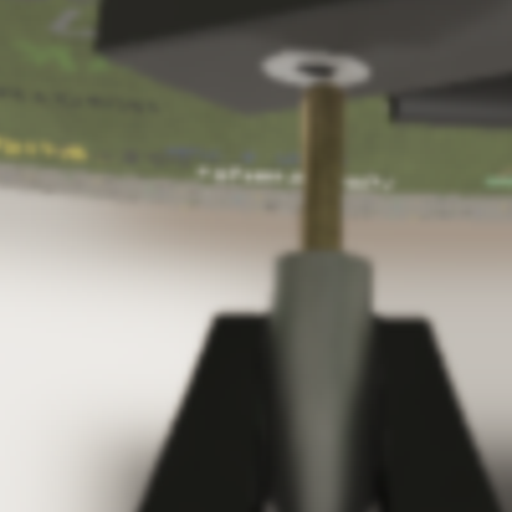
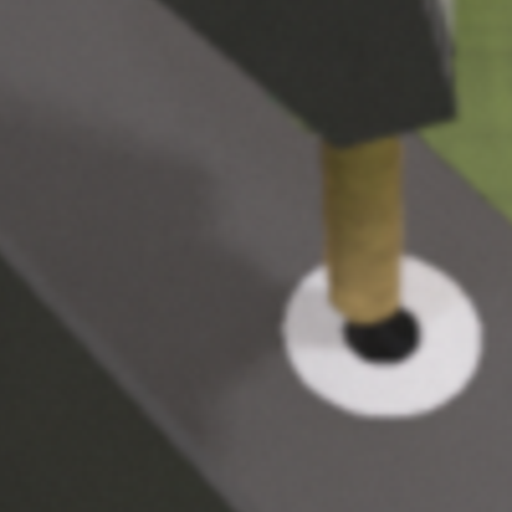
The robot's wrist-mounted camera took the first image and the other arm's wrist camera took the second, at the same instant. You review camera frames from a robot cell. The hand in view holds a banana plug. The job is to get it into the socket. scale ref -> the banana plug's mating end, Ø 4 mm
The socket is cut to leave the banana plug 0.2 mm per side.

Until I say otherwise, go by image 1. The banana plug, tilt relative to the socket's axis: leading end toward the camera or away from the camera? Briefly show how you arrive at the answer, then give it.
If it were straight, the banana plug would be seen about 73° from end-on
It's seen about 67° from end-on
Its back end leans 73 - 67 = 6° toward the camera, so its leading end points away from the camera
Answer: away
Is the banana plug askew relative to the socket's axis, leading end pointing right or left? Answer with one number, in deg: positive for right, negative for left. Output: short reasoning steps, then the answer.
Leading end at (324, 85)
30 mm back along its center line: (320, 389)
If it were straight, that would be at (311, 393)
The difference has a component of 8.7 px right
At about 11.35 px/mm, that's 8.7 / 11.35 = 0.8 mm
Its back end leans asin(0.8 / 30) = 2° that way, so its leading end points left
Answer: -2
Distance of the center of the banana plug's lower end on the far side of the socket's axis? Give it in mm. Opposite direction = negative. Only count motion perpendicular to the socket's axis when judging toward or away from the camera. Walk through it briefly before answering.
Image 1: leading end at (324, 85), socket at (316, 69)
Image 2: leading end at (365, 298), socket at (382, 333)
Let g be the gap along the axis, d the offset away from image 1's camera, and s the offset to the right in image 1
s ≈ 0.9 mm
In image 1 it looks 1.5 mm out along the axis: 0.95 g + 0.3 d = 1.5
In image 2 it looks -1.2 mm across the axis (right is positive): 0.99 d - 0.16 s = -1.2
Solving: g = 1.9 mm, d = -1.1 mm
Answer: -1.1
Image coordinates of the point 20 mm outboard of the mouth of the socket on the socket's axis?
(306, 269)
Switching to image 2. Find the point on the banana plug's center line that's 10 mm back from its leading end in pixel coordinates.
(361, 176)
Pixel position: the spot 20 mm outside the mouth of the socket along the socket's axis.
(419, 90)
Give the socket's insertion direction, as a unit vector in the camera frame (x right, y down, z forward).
[-0.06, 0.71, 0.70]
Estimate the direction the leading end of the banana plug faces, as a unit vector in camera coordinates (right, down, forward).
[0.05, 0.73, 0.69]
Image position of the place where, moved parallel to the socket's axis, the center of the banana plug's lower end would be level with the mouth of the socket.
(362, 319)
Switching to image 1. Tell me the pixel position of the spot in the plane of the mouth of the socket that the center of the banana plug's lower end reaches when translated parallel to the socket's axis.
(325, 67)
